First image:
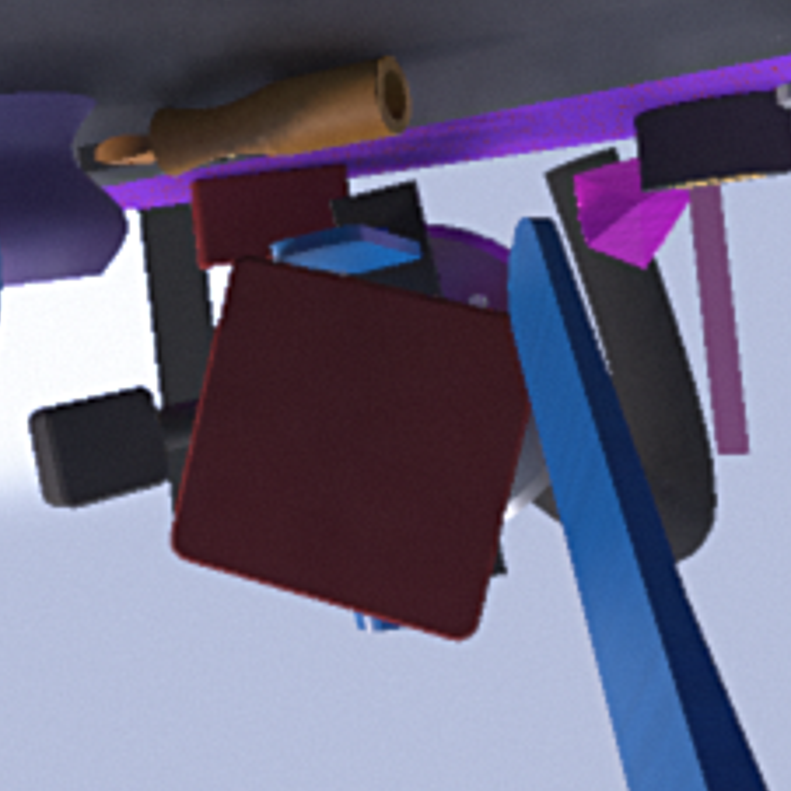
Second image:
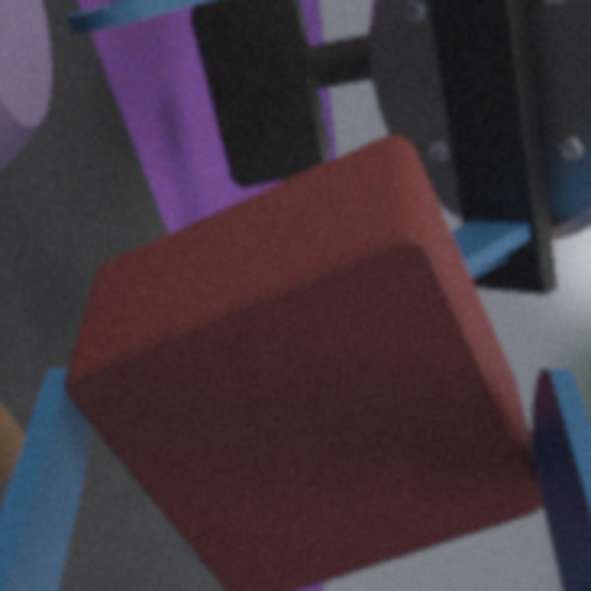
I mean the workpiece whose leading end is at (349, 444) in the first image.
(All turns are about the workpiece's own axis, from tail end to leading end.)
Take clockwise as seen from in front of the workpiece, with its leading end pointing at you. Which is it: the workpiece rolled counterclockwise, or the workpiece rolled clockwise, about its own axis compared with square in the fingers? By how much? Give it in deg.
Clockwise, 25.8 degrees

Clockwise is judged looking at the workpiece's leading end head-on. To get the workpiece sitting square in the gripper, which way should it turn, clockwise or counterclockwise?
Counterclockwise
